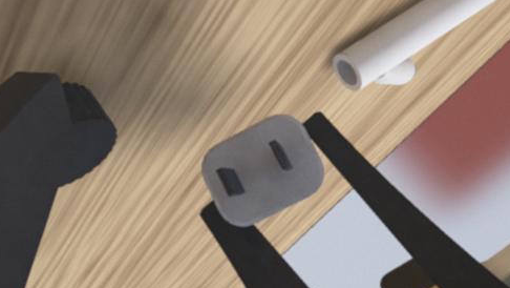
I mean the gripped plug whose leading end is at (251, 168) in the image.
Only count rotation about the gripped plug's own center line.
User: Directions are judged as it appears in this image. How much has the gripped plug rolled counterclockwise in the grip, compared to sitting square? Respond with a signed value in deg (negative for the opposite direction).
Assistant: -13

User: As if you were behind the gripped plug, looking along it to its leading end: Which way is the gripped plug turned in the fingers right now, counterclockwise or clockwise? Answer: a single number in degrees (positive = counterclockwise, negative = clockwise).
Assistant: 13

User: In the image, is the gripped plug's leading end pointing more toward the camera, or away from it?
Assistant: toward
